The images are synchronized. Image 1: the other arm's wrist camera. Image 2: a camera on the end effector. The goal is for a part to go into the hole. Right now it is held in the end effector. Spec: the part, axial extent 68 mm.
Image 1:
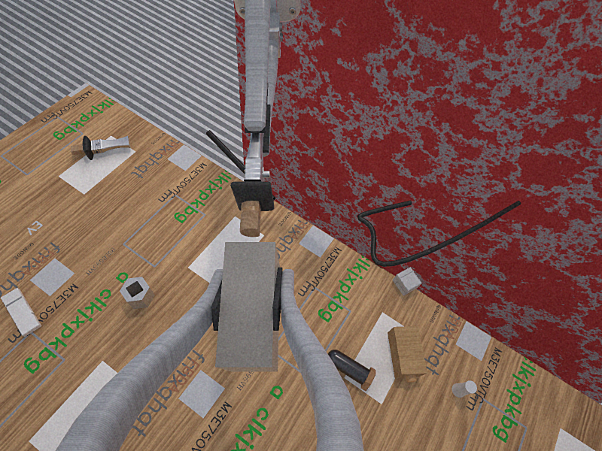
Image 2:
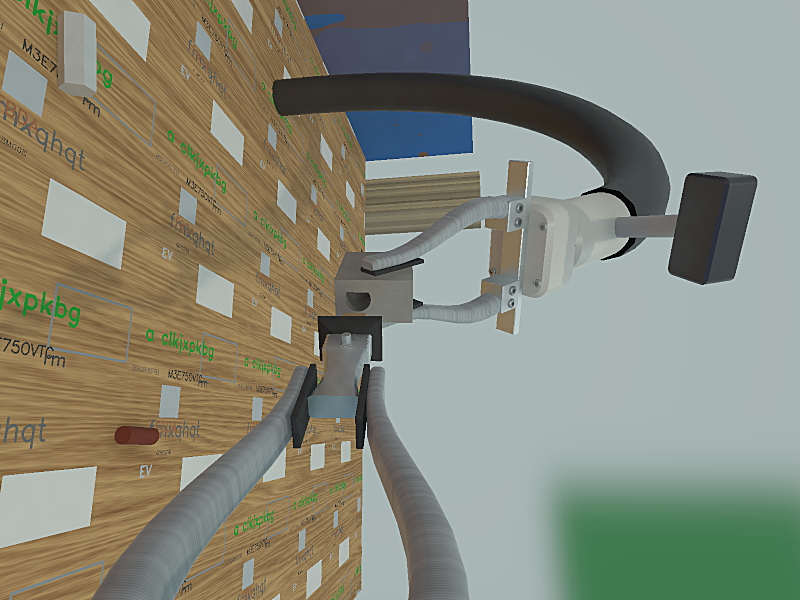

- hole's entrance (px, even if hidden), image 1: (259, 260)
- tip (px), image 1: (251, 232)
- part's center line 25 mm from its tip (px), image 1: (254, 186)
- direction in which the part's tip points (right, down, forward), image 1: [0.00, 0.93, -0.38]
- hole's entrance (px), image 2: (357, 299)
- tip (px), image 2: (355, 319)
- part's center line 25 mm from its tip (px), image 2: (348, 345)
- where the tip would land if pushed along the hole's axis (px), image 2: (357, 308)
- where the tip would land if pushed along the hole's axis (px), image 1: (250, 260)
